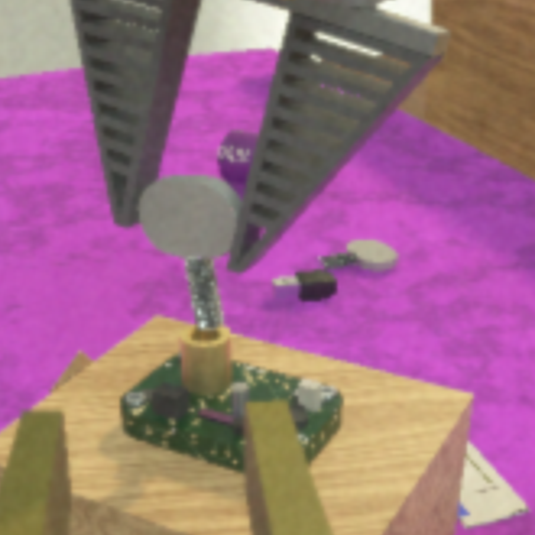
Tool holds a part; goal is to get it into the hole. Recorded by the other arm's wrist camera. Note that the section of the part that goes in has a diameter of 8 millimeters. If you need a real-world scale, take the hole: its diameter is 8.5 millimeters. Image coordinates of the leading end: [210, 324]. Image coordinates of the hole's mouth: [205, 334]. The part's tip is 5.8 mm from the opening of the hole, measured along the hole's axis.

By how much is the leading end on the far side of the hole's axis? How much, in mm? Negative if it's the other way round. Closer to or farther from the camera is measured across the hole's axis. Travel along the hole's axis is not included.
-5.4

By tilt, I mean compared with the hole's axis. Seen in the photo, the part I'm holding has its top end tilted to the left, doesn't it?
Yes

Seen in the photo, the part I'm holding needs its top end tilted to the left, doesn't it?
No

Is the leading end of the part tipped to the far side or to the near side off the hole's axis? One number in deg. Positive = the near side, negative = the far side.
+3

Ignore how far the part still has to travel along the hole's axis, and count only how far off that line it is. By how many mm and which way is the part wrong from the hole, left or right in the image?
1.4 mm right

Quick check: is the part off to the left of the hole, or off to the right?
It's off to the right.

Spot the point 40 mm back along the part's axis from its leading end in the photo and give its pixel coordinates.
[184, 183]

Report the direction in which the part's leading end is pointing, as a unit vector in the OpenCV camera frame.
[0.16, 0.88, 0.45]

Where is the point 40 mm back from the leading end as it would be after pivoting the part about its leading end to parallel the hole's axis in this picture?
[205, 184]
